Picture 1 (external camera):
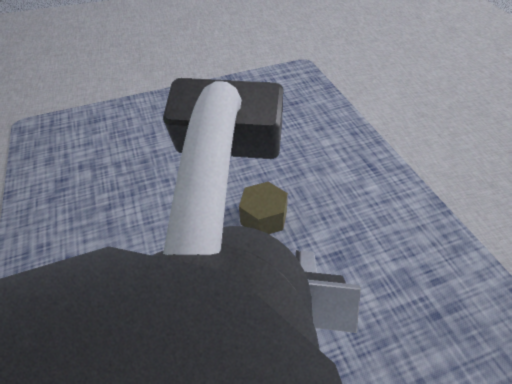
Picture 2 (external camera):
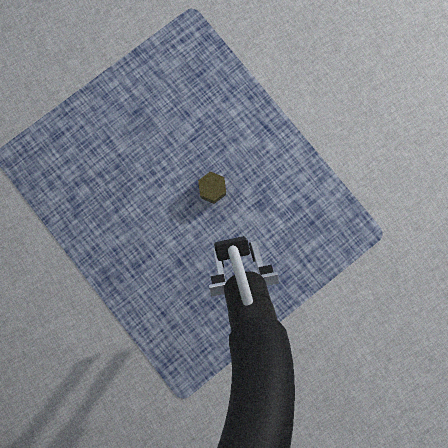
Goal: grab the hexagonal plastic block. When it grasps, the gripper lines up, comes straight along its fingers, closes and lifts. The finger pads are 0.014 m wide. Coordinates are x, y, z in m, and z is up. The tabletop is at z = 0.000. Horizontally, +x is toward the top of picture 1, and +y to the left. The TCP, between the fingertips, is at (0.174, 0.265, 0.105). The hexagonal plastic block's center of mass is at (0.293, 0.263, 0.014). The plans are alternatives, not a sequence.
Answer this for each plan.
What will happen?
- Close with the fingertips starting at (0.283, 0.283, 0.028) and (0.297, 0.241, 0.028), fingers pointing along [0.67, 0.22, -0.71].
A finger hits the hexagonal plastic block on the way in.
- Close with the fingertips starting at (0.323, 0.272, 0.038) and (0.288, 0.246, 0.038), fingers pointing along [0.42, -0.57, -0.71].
The fingers miss it, and close on air.
